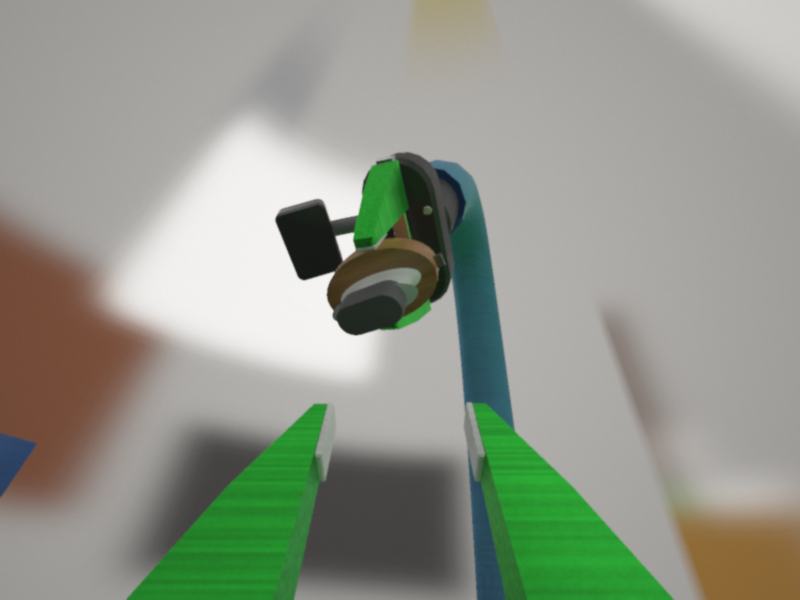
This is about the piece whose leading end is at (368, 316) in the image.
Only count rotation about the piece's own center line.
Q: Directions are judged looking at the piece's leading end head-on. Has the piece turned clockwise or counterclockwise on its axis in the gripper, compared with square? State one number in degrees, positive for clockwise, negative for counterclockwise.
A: -12
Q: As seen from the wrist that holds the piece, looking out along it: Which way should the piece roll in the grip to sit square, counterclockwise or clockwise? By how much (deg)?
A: 12° counterclockwise
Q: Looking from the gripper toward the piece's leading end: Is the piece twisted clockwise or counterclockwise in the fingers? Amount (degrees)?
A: 12° clockwise
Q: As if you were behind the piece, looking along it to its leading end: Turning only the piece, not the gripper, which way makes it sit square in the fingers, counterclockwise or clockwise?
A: counterclockwise
